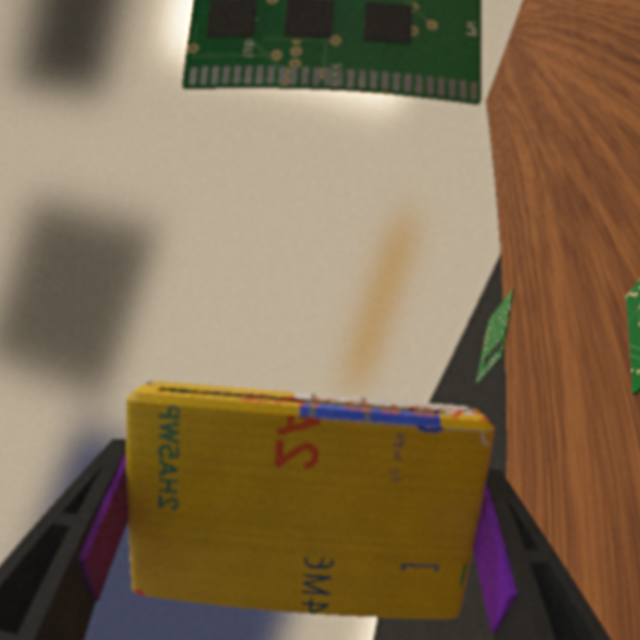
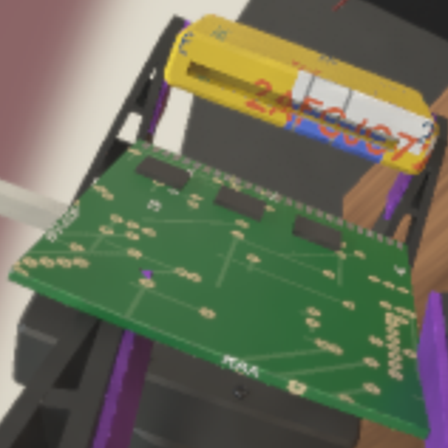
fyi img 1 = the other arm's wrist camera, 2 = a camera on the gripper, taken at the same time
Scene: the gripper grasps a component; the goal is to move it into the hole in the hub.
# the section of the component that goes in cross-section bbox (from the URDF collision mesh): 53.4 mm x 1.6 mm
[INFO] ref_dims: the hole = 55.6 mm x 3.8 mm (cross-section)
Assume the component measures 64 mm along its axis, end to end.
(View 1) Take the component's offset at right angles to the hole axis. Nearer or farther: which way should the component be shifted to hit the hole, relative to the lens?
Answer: Farther

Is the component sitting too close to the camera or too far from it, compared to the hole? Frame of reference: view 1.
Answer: Too close

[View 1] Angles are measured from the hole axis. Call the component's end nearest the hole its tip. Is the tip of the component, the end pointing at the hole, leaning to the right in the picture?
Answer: Yes

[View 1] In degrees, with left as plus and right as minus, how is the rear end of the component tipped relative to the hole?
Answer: +2°

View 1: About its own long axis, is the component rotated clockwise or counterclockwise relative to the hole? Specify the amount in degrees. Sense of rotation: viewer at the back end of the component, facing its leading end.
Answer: clockwise, 1°

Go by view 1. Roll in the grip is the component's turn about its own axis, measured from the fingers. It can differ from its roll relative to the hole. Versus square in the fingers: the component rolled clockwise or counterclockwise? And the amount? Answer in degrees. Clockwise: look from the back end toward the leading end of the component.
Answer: clockwise, 17°

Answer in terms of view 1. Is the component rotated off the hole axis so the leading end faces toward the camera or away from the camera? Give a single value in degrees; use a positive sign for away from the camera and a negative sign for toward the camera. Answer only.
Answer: 0

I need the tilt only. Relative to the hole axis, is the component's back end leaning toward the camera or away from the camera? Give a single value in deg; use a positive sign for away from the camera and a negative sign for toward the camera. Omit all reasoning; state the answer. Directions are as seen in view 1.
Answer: 0
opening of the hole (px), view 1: [302, 400]
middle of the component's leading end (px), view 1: [331, 89]
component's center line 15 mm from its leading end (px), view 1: [336, 17]
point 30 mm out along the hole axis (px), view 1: [316, 239]
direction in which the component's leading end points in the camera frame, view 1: [-0.06, 0.97, 0.22]
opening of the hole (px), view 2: [293, 106]
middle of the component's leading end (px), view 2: [271, 195]
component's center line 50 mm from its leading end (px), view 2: [235, 308]
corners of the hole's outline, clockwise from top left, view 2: [190, 60], [400, 139], [394, 153], [185, 74]
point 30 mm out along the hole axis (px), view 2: [287, 135]
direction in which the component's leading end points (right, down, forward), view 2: [0.04, -0.31, 0.95]
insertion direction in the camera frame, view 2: [0.00, -0.31, 0.95]
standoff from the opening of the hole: 57 mm
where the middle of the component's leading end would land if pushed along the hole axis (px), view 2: [286, 126]
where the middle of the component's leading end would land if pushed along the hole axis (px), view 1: [302, 406]

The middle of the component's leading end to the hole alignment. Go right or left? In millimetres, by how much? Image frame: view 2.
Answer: right, 2 mm

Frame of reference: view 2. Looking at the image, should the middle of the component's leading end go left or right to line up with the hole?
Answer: right
